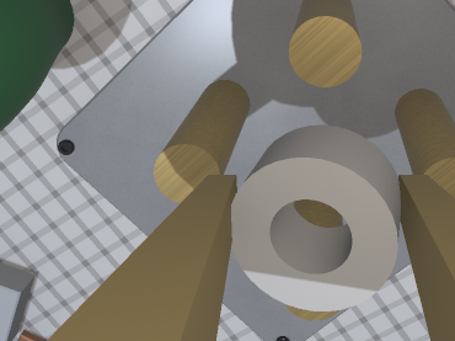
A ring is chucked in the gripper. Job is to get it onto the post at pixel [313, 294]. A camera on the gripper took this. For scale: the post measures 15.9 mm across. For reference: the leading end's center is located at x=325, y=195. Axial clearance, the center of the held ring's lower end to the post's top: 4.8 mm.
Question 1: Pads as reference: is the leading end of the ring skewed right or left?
right

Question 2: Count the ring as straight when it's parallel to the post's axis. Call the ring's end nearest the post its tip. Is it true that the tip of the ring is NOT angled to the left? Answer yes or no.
yes

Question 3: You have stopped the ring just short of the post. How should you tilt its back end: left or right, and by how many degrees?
Right, 9.1°

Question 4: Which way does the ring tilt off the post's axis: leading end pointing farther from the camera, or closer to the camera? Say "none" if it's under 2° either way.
none

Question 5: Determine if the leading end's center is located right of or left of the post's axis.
right

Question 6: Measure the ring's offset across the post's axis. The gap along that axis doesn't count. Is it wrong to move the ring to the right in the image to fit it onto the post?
Yes

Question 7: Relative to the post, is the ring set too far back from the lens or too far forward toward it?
Too far forward toward the lens, 30.4 mm.

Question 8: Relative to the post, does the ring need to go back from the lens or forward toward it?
Back from the lens, 30.4 mm.
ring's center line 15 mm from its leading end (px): x=313, y=229
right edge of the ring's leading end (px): x=401, y=203
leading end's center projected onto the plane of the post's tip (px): x=325, y=185
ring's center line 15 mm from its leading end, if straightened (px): x=325, y=230
